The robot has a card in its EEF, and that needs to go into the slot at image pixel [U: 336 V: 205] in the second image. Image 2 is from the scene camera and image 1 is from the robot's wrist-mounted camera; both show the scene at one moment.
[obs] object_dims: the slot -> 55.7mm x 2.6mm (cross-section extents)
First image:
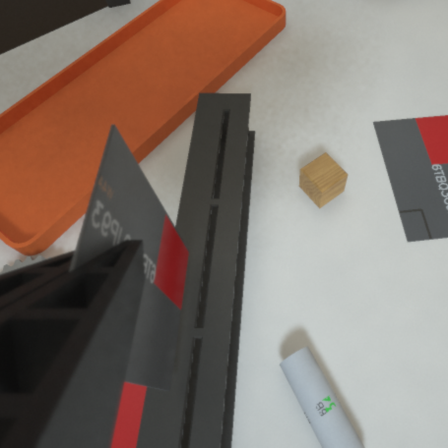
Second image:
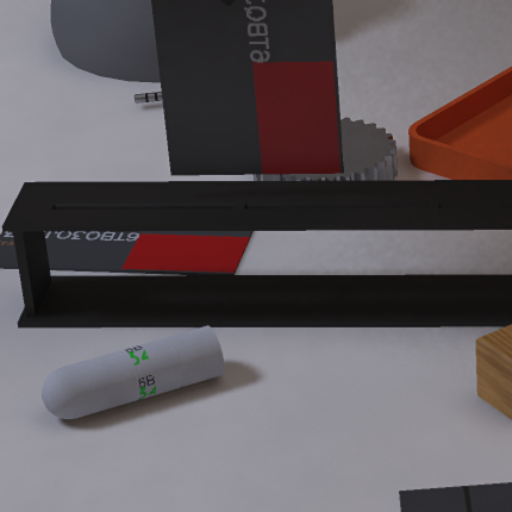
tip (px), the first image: x=179, y=314
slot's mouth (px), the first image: x=207, y=261
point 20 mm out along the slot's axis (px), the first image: x=198, y=244
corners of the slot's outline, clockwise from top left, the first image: x=211, y=205, x=217, y=205, x=202, y=326, x=195, y=326
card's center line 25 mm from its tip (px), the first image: x=162, y=298
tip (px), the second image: x=257, y=174
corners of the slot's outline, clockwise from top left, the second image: x=247, y=203, x=426, y=203, x=425, y=207, x=246, y=207
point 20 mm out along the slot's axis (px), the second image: x=332, y=147
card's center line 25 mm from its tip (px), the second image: x=251, y=101
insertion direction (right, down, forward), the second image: [0.02, 0.87, 0.50]
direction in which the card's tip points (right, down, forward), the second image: [0.02, 0.87, 0.50]
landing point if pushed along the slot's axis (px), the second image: x=259, y=195
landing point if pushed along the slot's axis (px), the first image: x=183, y=318

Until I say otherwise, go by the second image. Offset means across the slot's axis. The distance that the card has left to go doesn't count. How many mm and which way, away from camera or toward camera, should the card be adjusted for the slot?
11 mm toward the camera.

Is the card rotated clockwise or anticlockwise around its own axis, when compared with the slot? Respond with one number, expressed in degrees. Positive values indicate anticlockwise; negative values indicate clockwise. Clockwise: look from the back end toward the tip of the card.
1

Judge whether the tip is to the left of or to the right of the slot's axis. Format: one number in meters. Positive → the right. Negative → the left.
-0.024

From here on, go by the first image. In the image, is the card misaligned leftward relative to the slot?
Yes
